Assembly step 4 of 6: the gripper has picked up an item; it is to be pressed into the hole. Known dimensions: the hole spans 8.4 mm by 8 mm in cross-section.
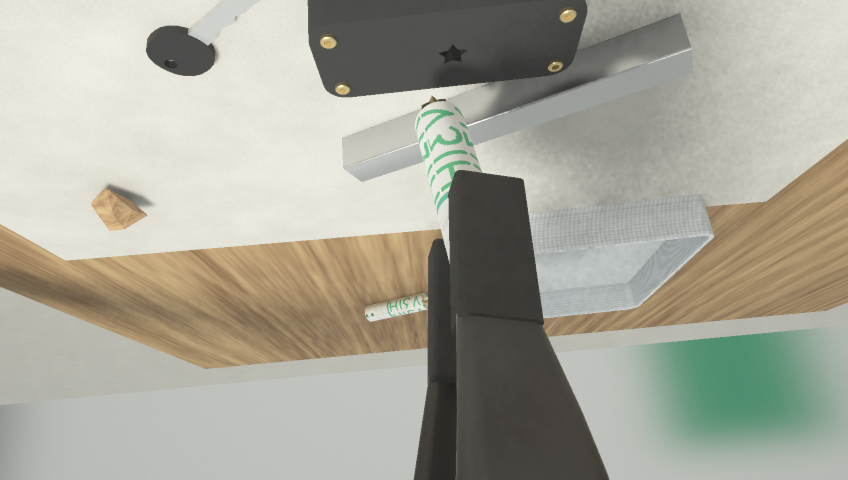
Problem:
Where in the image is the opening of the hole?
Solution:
x=452, y=54
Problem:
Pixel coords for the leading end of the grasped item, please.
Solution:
x=433, y=104
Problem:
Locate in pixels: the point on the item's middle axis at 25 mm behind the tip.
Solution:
x=452, y=167
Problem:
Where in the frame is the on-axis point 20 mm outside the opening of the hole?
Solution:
x=460, y=113
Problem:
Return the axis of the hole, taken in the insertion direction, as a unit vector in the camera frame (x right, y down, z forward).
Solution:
[-0.09, -0.93, 0.37]
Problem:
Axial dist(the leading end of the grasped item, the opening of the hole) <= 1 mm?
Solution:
No
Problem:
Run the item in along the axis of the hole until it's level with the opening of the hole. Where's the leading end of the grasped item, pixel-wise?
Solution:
x=429, y=65
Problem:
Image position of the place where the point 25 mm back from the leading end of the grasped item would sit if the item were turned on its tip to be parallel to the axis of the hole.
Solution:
x=442, y=183
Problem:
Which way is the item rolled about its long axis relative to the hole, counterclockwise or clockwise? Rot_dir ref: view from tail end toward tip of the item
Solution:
Counterclockwise
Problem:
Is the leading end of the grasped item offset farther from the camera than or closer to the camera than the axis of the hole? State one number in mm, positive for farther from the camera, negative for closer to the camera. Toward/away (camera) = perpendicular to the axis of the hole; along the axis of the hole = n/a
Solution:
3.0
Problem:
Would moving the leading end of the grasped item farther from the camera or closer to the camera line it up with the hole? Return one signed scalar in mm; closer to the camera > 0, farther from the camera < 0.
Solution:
3.0
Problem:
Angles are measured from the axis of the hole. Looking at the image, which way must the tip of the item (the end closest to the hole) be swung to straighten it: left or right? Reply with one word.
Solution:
right
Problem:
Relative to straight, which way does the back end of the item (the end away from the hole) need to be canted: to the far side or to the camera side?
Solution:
Far side
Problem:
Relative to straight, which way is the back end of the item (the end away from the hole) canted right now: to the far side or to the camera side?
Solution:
Camera side
